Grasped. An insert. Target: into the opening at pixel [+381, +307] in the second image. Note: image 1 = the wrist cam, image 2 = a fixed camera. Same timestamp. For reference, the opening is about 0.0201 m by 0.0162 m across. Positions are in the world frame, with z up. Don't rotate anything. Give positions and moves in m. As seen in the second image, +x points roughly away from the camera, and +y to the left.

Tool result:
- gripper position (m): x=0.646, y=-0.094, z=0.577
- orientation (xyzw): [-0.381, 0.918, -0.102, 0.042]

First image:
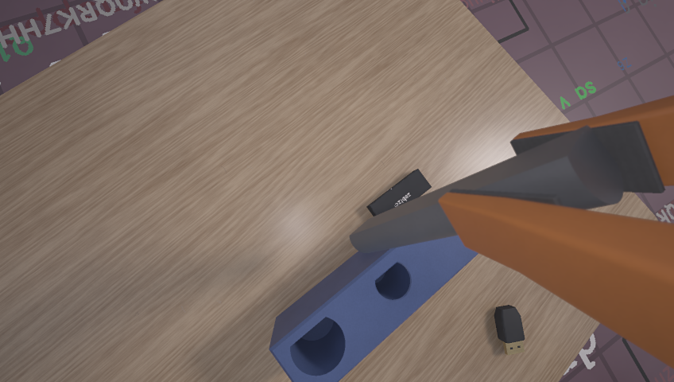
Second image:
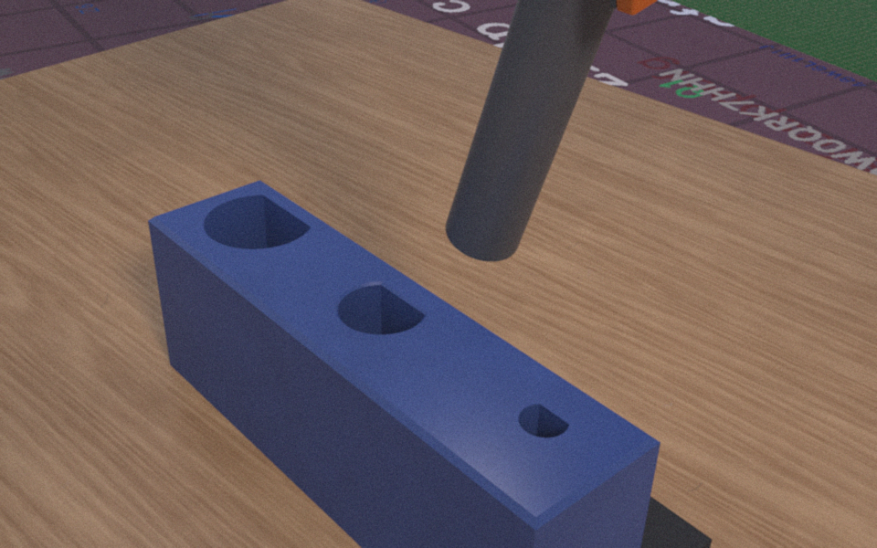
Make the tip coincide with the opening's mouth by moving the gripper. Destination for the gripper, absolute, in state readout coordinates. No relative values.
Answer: x=0.625, y=-0.072, z=0.569
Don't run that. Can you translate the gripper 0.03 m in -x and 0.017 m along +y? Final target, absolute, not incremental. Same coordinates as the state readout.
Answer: x=0.616, y=-0.077, z=0.577
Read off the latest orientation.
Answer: [-0.381, 0.918, -0.102, 0.042]
